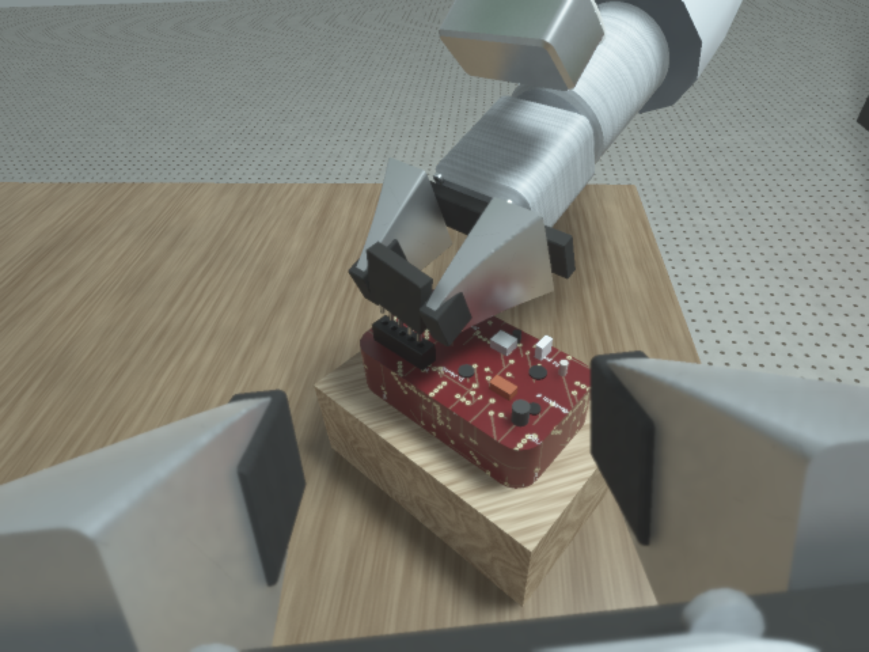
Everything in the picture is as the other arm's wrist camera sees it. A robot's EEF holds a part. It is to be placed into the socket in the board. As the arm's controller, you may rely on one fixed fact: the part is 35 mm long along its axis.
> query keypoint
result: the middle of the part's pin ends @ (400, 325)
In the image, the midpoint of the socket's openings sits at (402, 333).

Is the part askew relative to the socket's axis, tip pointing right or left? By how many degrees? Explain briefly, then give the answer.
Tip at (400, 325)
30 mm back along its center line: (399, 273)
If it were straight, that would be at (393, 263)
The difference has a component of 4.3 px right
At about 2.81 px/mm, that's 4.3 / 2.81 = 1.5 mm
Its top leans asin(1.5 / 30) = 3° that way, so its tip points left
Answer: 3° left
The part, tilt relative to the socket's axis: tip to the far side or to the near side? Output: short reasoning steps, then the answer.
If it were straight, the part would be seen about 48° from end-on
It's seen about 37° from end-on
Its top leans 48 - 37 = 11° to the near side, so its tip points to the far side
Answer: far side
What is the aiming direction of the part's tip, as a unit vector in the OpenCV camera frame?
[-0.03, 0.61, 0.79]
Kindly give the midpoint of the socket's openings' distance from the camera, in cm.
22.1 cm
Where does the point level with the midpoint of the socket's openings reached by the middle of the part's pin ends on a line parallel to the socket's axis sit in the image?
(401, 333)
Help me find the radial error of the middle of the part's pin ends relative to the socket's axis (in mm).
0.4
